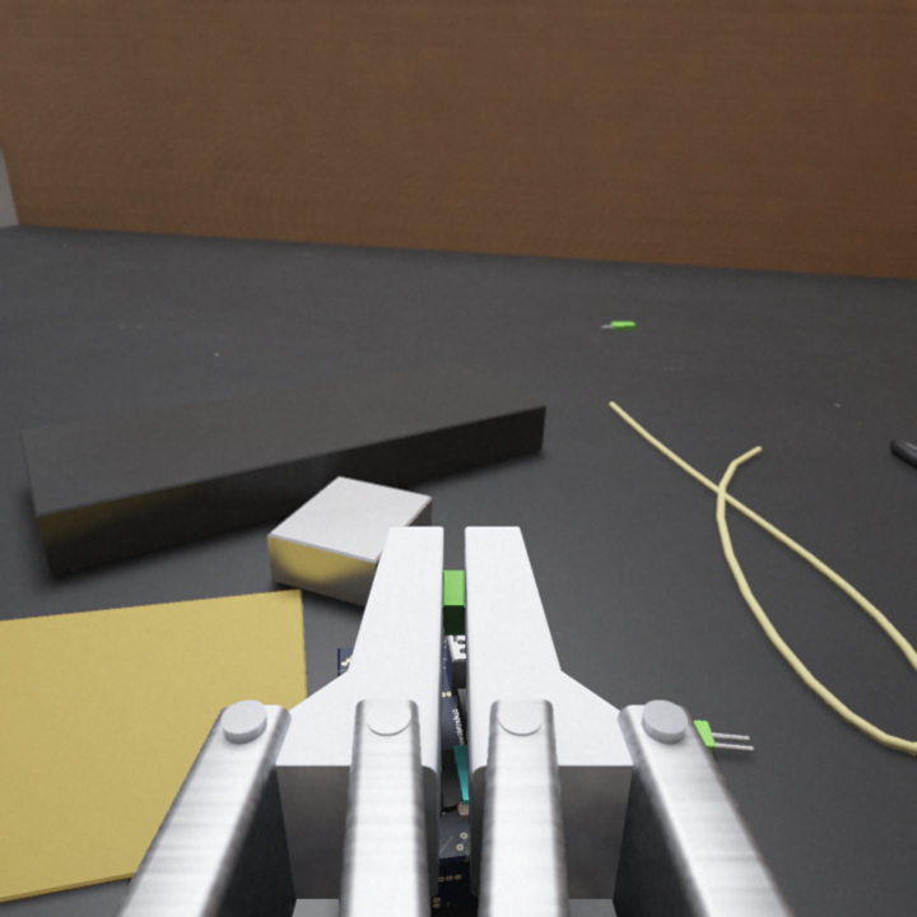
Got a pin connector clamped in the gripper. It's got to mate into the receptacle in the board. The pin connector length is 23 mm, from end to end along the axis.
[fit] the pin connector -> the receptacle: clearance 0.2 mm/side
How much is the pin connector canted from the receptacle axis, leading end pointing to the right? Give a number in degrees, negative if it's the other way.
+1
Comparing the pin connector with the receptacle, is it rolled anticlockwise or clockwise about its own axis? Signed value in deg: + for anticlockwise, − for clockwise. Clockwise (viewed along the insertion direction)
-8
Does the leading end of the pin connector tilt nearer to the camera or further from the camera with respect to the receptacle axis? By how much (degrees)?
Further, 33°
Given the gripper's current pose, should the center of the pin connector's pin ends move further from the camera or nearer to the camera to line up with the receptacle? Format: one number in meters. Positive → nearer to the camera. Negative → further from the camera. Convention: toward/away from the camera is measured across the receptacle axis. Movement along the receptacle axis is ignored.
-0.0019
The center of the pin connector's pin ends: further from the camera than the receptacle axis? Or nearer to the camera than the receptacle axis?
Nearer
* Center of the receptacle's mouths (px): (462, 646)
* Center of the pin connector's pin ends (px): (455, 633)
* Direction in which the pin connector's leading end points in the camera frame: [0.01, 0.53, 0.85]
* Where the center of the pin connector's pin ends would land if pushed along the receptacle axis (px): (454, 652)
